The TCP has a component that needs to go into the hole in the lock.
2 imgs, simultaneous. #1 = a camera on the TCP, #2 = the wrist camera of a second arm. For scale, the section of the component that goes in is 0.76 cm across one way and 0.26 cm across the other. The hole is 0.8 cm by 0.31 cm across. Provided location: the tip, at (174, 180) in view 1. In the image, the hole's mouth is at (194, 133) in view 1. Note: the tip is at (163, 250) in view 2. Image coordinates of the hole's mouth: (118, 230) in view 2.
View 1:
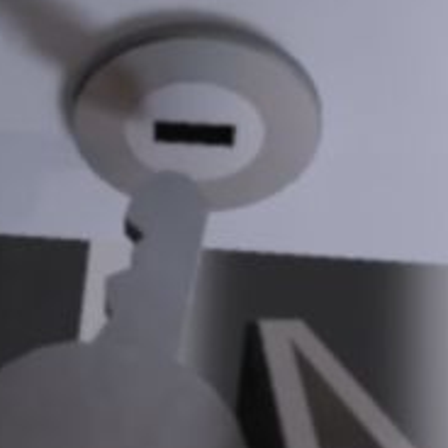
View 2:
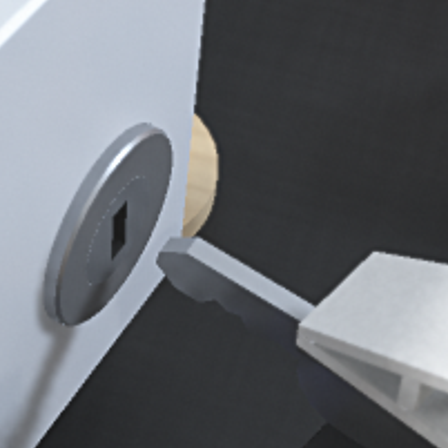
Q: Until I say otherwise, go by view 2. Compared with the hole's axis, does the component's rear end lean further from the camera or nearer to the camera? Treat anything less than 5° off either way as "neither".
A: Further

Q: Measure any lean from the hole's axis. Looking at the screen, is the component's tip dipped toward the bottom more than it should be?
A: No

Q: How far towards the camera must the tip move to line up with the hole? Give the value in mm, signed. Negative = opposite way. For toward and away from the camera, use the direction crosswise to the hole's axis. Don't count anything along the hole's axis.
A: 2.2

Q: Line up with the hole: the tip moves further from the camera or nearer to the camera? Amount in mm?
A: Nearer, 2.2 mm

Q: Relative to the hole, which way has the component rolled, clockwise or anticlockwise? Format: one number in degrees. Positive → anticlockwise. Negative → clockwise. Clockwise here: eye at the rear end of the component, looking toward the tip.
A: -1

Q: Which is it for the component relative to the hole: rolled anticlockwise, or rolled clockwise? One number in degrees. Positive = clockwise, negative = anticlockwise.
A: 1

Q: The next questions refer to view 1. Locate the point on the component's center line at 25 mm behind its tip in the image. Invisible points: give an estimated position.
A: (112, 421)

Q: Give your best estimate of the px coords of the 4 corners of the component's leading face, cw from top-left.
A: (163, 169), (187, 173), (185, 192), (162, 187)

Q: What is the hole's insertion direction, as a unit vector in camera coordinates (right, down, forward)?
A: [0.09, -0.67, 0.73]

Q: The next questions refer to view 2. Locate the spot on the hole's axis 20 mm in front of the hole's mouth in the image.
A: (273, 309)

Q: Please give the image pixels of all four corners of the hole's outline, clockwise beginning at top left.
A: (126, 199), (125, 243), (111, 261), (112, 217)

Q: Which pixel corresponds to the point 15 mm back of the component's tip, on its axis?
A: (275, 317)

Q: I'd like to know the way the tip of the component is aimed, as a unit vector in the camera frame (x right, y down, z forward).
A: [-0.85, -0.51, 0.13]

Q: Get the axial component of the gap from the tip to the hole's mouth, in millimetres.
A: 5.1 mm

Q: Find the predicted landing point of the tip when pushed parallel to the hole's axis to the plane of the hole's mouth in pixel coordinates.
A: (125, 231)

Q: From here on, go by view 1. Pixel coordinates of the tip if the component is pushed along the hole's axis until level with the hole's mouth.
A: (177, 143)

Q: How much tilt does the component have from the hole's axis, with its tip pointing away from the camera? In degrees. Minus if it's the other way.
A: -1
